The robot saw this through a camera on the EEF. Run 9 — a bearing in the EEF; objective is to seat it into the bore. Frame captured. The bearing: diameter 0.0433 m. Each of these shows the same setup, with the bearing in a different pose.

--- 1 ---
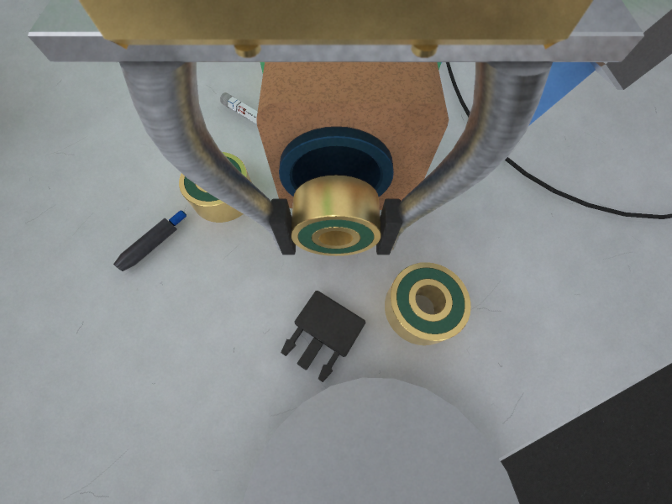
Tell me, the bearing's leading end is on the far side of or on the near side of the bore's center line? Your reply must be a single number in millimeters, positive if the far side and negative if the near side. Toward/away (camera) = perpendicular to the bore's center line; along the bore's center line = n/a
9

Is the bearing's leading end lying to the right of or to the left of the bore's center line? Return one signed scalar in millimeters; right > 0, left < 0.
0

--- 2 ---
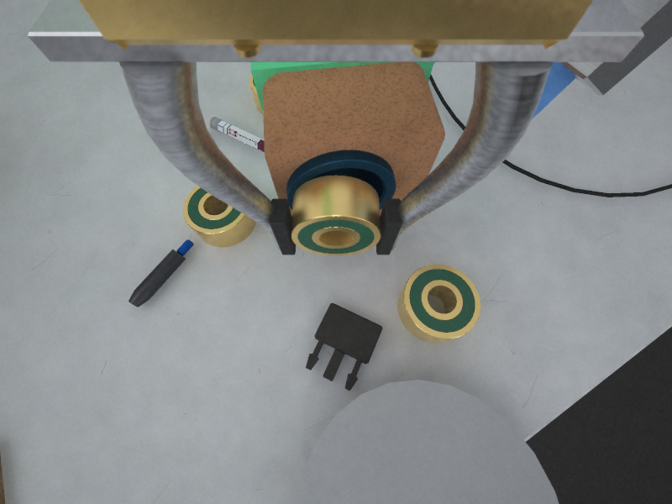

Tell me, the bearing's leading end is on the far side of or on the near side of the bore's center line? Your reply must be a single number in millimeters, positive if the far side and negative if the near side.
-1

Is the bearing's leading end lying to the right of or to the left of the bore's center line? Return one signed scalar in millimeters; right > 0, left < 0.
-3

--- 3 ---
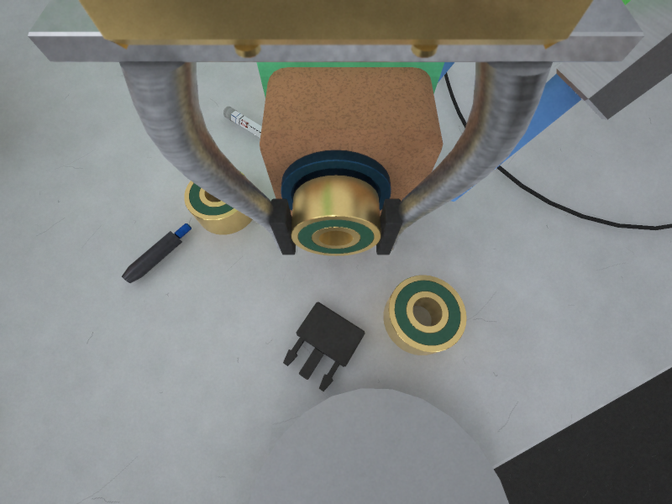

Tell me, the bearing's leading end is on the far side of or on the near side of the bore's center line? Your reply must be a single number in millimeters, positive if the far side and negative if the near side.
0

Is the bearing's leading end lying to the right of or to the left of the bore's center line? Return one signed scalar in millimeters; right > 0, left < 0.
0

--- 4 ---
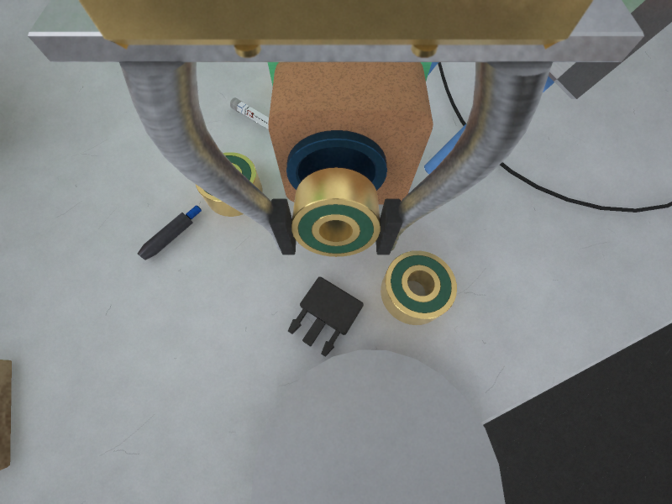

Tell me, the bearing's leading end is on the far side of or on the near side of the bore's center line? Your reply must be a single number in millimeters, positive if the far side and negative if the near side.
-3

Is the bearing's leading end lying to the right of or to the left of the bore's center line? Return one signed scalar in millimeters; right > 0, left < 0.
0

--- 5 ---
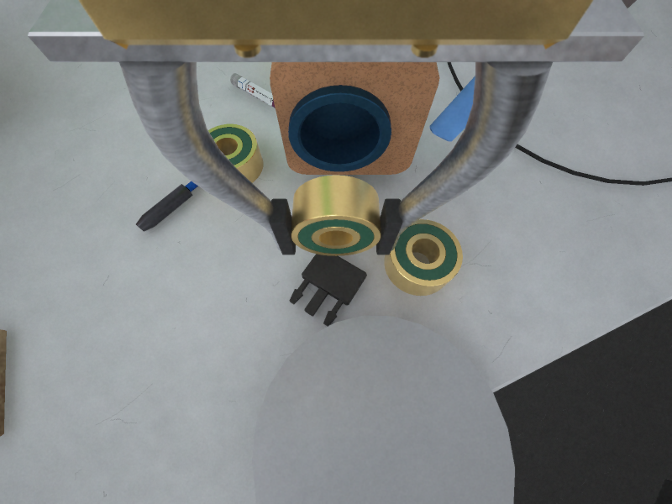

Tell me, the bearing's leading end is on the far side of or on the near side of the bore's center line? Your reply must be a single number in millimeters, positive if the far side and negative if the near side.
5

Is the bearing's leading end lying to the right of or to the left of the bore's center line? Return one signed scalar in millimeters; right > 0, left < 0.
-2

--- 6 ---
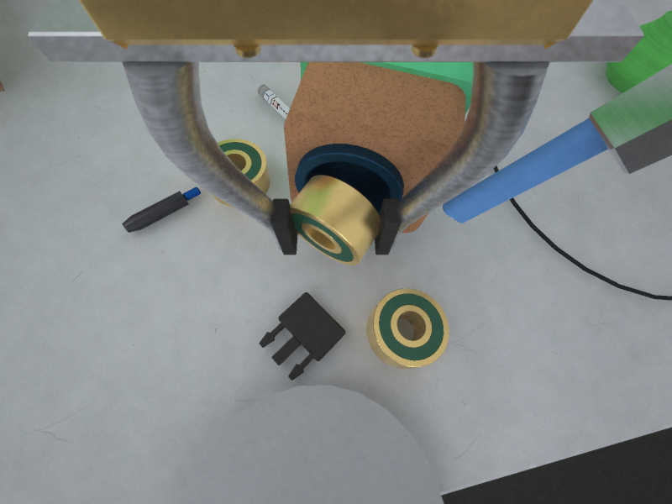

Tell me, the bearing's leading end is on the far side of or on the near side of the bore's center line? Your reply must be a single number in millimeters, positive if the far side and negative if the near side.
0

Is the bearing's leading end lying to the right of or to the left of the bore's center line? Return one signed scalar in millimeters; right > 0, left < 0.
0

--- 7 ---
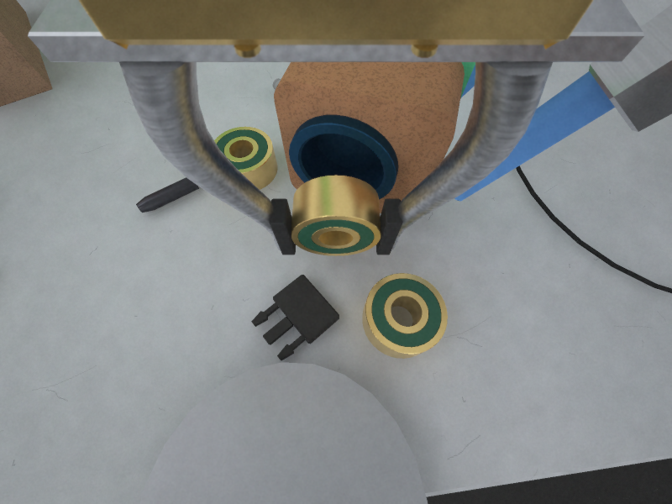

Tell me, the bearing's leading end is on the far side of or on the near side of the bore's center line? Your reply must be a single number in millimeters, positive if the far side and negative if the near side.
7

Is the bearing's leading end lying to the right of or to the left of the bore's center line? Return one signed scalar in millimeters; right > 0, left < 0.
3
